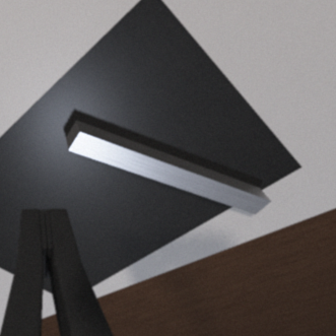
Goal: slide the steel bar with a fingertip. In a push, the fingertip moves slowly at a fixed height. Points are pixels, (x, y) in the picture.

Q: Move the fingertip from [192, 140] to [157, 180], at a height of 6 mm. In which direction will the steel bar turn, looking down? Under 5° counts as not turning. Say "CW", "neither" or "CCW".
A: CCW
